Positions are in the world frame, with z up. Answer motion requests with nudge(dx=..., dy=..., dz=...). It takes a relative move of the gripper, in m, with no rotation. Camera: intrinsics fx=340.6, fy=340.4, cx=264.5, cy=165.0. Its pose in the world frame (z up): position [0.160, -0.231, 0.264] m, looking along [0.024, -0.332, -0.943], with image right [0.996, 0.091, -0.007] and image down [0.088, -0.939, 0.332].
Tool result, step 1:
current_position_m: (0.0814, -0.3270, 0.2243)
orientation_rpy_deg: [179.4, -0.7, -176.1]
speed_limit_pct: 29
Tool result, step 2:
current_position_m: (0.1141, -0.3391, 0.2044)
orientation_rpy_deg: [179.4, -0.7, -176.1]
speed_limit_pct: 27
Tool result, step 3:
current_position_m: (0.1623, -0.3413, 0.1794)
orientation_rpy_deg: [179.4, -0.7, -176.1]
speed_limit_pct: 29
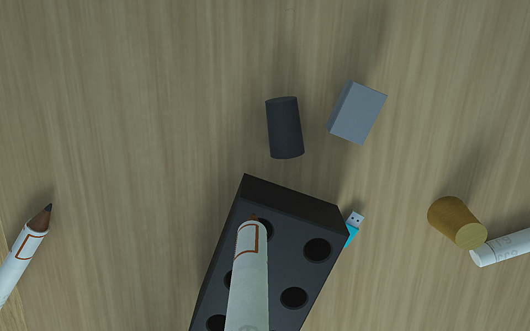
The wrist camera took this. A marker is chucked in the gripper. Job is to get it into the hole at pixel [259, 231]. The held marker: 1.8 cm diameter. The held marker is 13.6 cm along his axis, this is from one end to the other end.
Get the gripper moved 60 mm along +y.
nudge(dx=0.0000, dy=0.0600, dz=0.0000)

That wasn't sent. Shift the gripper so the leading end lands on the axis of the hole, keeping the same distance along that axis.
nudge(dx=0.0052, dy=-0.0172, dz=0.0000)

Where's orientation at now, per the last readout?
[179.4, -0.7, -176.1]
